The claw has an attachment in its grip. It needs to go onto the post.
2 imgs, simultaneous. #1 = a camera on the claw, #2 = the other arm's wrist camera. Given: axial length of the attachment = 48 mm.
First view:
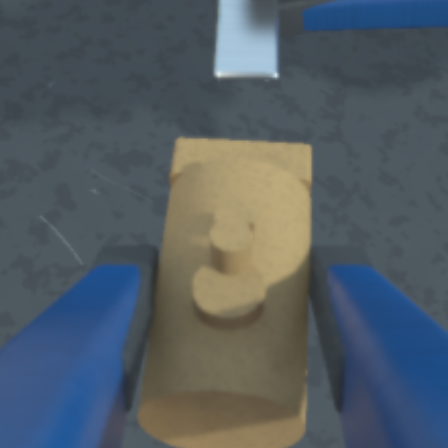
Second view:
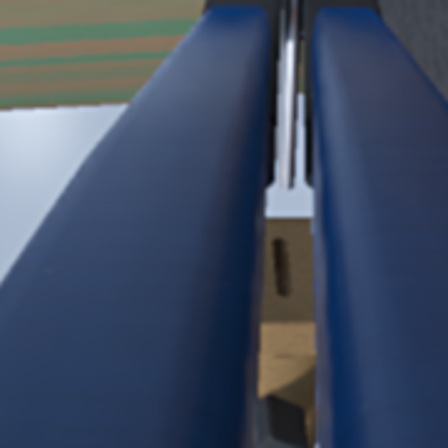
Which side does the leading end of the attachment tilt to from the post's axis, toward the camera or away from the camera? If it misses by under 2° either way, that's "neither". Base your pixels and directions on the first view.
Away
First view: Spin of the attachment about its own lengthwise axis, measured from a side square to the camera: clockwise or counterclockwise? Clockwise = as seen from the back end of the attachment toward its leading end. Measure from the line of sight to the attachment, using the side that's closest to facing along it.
Counterclockwise
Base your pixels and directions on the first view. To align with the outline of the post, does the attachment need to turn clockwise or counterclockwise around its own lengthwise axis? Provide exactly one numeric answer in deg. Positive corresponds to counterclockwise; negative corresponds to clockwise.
0
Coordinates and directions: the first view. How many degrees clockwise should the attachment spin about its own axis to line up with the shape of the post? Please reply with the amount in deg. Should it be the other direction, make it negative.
0
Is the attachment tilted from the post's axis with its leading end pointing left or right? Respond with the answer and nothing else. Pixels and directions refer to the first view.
Right
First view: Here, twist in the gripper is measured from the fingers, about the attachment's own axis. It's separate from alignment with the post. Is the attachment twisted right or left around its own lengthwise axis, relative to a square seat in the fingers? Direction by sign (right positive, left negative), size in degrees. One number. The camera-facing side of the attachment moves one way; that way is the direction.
0
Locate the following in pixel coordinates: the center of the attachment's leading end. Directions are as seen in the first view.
(243, 165)
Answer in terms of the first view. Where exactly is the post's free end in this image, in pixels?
(246, 78)
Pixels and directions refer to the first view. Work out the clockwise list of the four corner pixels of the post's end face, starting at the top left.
(217, 75), (275, 77), (275, 81), (217, 79)
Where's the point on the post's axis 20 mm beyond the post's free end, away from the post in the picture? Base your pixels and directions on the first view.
(243, 159)
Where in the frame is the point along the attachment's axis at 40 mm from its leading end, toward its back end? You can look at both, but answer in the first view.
(225, 372)
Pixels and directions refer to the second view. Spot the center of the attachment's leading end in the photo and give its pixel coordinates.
(281, 266)
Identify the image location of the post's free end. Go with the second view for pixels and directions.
(284, 164)
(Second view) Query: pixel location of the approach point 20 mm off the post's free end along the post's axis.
(281, 261)
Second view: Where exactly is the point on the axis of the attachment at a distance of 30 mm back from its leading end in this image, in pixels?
(269, 377)
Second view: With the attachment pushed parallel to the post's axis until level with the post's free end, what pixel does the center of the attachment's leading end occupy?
(285, 163)
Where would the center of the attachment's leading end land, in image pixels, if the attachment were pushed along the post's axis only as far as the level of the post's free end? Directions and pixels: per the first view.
(245, 78)
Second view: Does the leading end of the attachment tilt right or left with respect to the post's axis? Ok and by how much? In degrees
Right, 3°
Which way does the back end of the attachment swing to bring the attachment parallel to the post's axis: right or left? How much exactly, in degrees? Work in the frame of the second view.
Right, 3°
